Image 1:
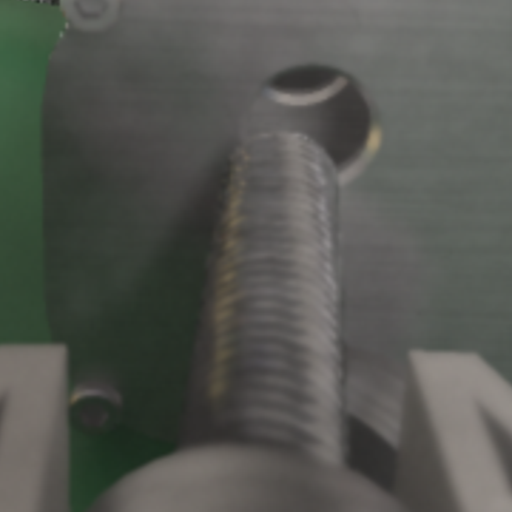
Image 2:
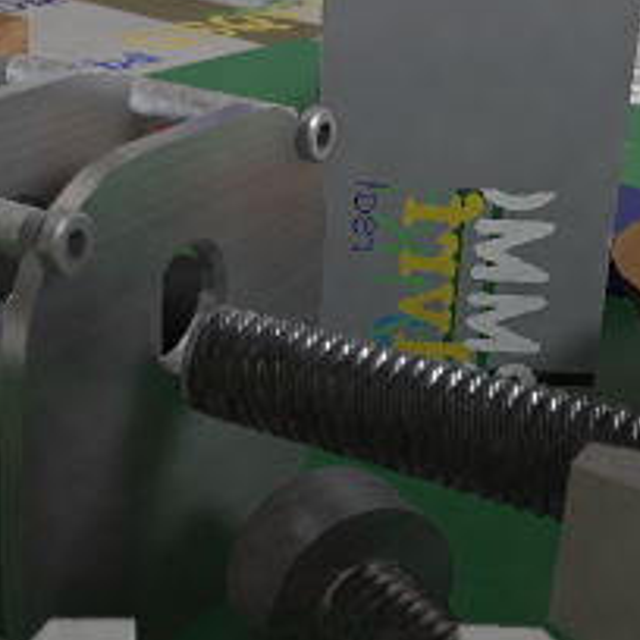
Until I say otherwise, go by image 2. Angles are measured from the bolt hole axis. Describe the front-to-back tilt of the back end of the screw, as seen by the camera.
Leaning toward the camera
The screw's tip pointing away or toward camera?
away
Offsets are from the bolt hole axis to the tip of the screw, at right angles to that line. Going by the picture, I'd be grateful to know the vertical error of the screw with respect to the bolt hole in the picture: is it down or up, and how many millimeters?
Down, 4.7 mm
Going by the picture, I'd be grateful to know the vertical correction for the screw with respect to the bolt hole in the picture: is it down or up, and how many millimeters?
Up, 4.7 mm
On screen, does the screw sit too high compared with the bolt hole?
No
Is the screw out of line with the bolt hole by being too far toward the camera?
Yes
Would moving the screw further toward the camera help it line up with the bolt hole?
No
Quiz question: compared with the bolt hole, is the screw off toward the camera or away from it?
Toward it
